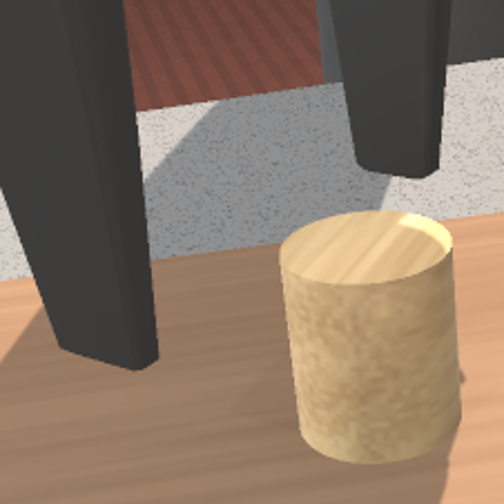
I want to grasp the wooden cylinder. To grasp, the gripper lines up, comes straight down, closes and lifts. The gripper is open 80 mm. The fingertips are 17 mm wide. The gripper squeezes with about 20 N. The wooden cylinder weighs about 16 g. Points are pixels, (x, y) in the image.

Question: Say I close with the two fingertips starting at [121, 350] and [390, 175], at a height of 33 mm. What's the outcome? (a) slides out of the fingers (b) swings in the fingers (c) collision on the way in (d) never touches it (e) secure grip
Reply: a
